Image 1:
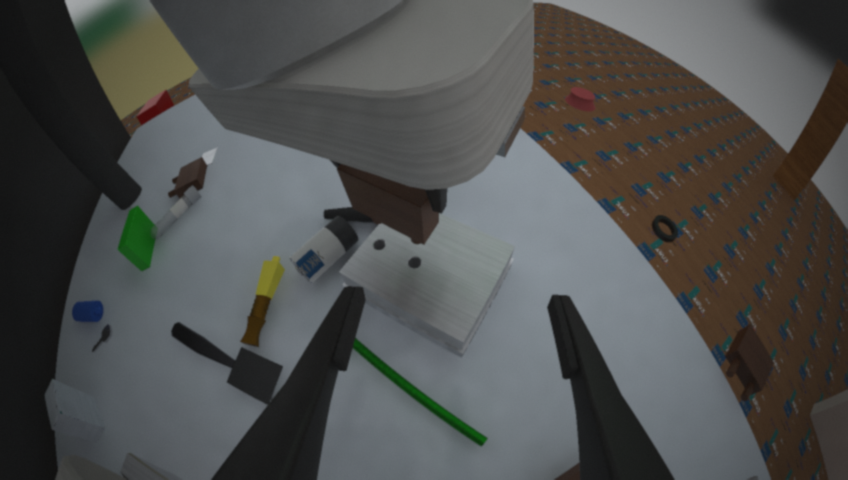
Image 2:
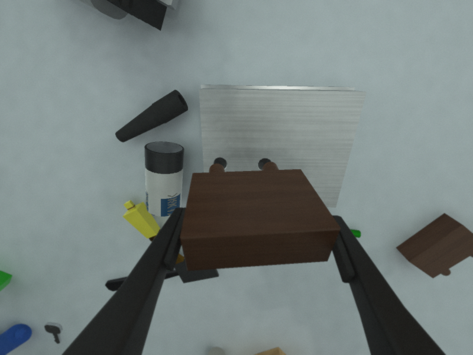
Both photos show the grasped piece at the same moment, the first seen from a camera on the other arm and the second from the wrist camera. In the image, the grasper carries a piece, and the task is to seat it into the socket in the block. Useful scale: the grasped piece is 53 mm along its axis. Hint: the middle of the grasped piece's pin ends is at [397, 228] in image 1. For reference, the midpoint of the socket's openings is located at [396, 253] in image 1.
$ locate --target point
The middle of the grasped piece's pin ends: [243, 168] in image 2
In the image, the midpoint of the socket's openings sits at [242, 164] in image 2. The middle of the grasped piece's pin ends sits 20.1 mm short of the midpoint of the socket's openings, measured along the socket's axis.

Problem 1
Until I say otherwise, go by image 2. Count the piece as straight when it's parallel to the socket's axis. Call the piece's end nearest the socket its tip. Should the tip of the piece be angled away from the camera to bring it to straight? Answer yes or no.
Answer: yes
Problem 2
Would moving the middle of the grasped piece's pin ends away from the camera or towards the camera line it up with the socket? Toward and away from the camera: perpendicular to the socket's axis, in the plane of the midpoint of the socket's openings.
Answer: Away
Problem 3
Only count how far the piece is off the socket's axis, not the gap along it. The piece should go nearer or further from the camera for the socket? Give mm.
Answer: Further, 5.6 mm.
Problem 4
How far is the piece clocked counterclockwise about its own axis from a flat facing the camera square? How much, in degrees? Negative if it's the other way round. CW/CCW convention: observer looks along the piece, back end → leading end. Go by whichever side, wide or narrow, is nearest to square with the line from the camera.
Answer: -12
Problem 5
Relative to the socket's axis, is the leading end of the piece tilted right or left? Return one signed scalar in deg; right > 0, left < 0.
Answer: -5
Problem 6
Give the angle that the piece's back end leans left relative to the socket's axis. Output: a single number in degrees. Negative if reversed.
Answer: -5
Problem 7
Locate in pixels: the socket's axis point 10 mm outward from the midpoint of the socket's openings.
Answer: [242, 170]
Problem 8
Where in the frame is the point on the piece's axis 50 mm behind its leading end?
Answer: [259, 243]
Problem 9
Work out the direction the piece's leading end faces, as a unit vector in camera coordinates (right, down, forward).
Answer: [-0.08, -0.54, 0.84]
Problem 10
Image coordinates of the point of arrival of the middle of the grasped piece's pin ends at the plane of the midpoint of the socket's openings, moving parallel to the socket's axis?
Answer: [242, 156]
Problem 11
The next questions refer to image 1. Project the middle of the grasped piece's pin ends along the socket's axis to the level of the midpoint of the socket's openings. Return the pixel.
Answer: [401, 247]
